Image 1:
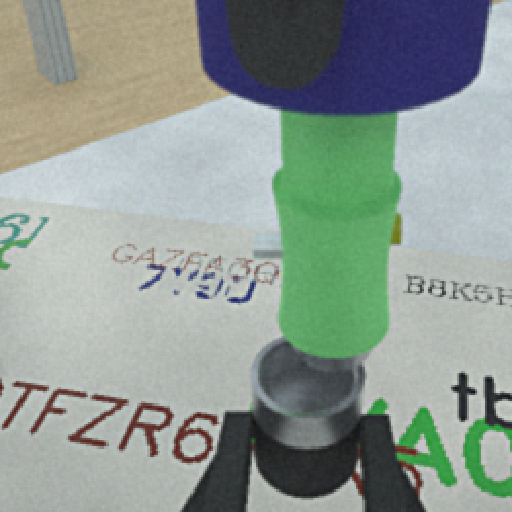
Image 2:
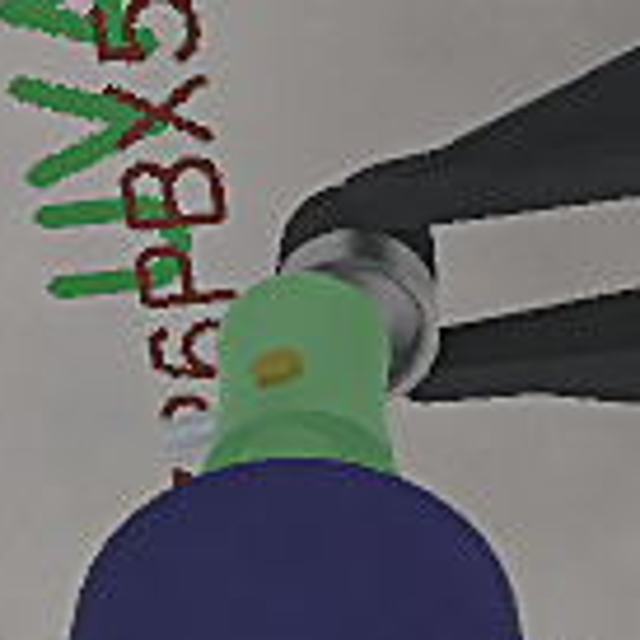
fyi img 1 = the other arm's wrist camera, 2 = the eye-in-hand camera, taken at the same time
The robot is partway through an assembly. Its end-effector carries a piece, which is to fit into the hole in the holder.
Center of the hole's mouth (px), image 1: x=307, y=372
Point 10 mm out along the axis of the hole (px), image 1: x=308, y=331
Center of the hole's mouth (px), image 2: x=352, y=334
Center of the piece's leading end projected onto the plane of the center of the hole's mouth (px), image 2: x=304, y=311
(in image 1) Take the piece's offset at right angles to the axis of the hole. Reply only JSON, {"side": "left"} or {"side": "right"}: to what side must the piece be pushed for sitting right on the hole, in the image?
{"side": "left"}
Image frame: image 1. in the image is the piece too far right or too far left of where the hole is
too far right
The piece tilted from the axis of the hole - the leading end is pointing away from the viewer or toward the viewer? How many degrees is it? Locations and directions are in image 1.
Away, 3°
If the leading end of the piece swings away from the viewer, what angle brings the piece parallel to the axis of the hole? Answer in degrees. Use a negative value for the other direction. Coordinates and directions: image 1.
-3
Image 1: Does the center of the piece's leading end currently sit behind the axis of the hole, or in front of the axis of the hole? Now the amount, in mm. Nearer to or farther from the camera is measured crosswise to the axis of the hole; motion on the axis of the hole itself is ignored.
Behind, 4.9 mm
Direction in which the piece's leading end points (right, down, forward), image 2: [-0.01, -0.43, 0.90]
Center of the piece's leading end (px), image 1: x=333, y=342
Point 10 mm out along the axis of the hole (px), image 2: x=350, y=376
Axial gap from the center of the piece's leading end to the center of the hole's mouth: 2.9 mm
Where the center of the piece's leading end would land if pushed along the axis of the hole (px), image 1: x=332, y=353
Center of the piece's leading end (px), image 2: x=303, y=322
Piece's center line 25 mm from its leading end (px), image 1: x=335, y=237
